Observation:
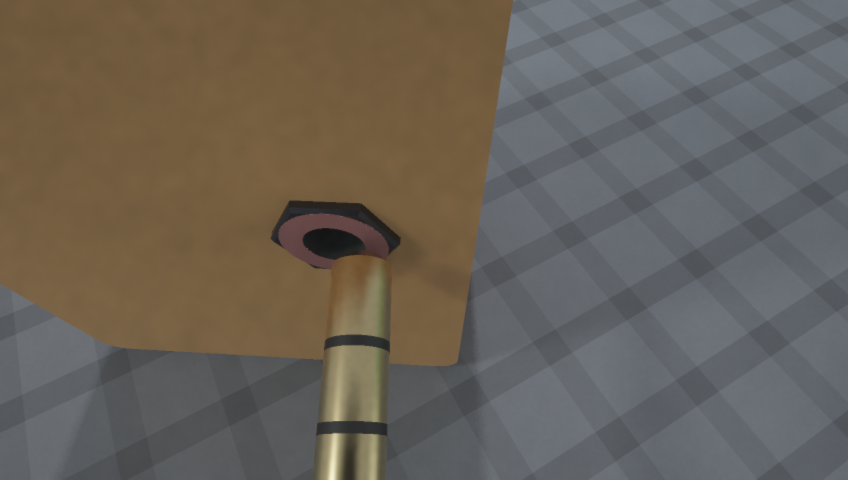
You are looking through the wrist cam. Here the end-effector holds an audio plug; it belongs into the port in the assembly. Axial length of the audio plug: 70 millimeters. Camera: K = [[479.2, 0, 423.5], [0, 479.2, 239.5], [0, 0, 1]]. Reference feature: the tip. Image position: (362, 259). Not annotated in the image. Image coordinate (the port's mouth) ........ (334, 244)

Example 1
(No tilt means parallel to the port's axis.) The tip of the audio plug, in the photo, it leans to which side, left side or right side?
left
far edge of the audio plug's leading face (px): (360, 267)

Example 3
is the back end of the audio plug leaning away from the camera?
yes
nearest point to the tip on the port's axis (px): (332, 256)
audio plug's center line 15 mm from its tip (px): (353, 407)
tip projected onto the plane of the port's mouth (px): (364, 247)
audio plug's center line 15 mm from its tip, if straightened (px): (341, 404)
